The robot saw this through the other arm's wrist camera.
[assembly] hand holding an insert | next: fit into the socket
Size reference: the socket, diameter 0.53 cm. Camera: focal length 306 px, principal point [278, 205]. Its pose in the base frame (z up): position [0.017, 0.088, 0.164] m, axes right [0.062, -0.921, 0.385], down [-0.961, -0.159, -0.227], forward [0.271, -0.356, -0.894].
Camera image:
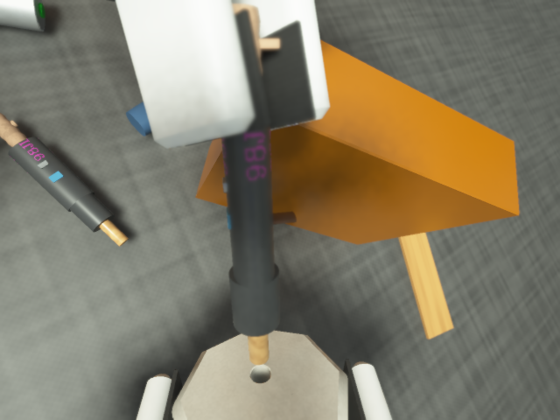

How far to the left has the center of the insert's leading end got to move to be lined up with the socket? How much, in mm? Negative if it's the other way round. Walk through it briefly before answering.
Leading end at [259, 357], socket at [260, 373]
Gap along the axis ≈ 7.5 mm
Pushed straight in, it lands at [260, 378]
Its miss has a component of 0.5 px to the left
Scale that way ≈ 3.82 px/mm
Offset = 0.5 / 3.82 = 0.1 mm
=> -0.1
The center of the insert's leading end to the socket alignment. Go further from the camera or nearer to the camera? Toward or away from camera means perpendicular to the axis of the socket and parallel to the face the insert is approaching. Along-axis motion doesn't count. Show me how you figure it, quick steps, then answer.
Leading end at [259, 357], socket at [260, 373]
Gap along the axis ≈ 7.5 mm
Pushed straight in, it lands at [260, 378]
Its miss has a component of 5.2 px nearer to the camera
Scale that way ≈ 3.34 px/mm
Offset = 5.2 / 3.34 = 1.6 mm
=> Further
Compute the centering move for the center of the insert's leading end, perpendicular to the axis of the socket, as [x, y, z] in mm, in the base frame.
[0.9, -0.4, -1.2]
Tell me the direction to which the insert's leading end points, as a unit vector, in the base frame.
[-0.79, -0.30, -0.53]
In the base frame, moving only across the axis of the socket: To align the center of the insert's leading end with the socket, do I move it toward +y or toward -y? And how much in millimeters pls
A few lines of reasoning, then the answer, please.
Move to the right ≈ 0.1 mm, along [0.14, -0.94, 0.31]
Move further from the camera ≈ 1.5 mm, along [0.59, -0.17, -0.79]
y: 0.1 × -0.94 + 1.5 × -0.17 = -0.3 mm
=> -y, 0.3 mm
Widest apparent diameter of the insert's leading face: 20 px
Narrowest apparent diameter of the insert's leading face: 16 px
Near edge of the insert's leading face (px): [259, 365]
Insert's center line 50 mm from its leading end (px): [247, 162]
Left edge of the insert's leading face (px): [249, 358]
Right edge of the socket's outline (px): [270, 372]
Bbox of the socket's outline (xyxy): [250, 365, 270, 382]
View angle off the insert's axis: 42 deg
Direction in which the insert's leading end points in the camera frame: [0.02, 0.93, 0.36]
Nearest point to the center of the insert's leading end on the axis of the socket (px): [259, 352]
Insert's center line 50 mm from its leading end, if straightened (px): [247, 162]
